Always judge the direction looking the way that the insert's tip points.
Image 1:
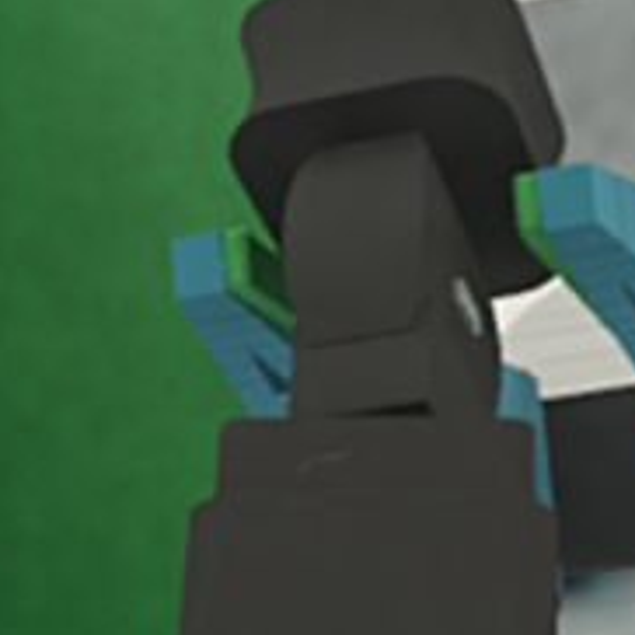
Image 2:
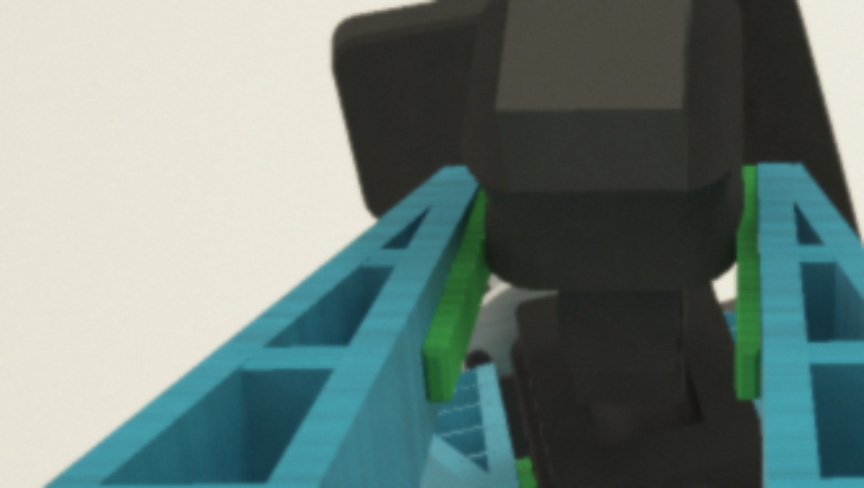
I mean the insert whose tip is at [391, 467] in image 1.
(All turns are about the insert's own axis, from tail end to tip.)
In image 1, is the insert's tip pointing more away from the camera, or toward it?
toward
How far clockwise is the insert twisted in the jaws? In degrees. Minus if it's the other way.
0
